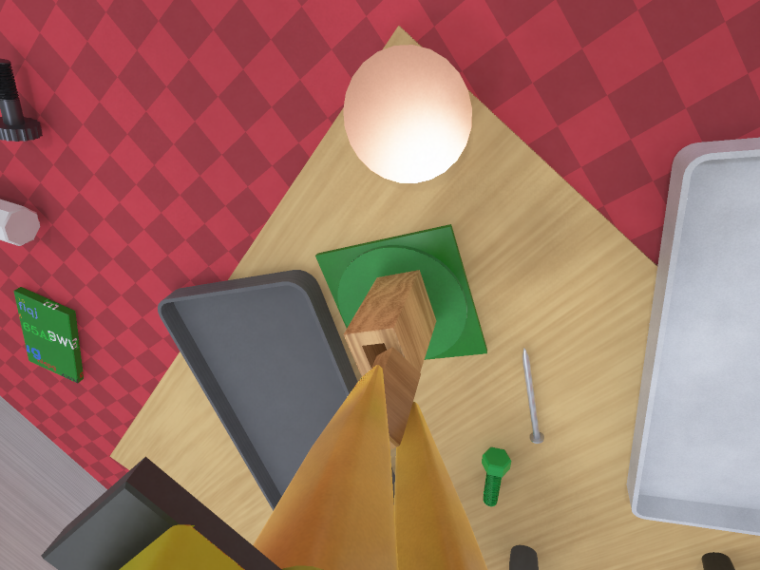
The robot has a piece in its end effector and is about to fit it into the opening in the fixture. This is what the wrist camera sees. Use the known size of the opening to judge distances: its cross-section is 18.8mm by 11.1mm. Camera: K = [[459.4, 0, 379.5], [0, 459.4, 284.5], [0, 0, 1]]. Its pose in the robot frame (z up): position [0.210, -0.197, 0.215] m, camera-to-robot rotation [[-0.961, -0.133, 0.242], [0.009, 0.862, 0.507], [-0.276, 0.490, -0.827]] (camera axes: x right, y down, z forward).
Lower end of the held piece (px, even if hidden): [399, 363]
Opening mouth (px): [379, 361]
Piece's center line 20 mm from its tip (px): [387, 397]
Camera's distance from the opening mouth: 21.0 cm
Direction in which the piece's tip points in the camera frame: [0.27, -0.55, 0.79]
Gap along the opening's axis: 4 mm
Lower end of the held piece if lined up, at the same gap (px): [377, 367]
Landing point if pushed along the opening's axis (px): [401, 357]
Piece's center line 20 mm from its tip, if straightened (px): [387, 395]
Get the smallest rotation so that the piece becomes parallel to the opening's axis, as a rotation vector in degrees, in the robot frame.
[4, 0, 0]
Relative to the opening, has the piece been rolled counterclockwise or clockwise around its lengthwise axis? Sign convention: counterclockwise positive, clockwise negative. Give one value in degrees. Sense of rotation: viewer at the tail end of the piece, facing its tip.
24
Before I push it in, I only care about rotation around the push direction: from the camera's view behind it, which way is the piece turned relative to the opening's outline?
Counterclockwise
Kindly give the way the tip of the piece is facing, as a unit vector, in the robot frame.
[0.00, -0.07, -1.00]
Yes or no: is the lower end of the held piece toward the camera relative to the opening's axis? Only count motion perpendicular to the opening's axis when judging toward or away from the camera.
Yes
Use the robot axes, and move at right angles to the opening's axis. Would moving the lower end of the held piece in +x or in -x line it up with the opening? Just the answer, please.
+x
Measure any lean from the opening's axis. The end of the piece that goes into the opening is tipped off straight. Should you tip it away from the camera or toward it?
away
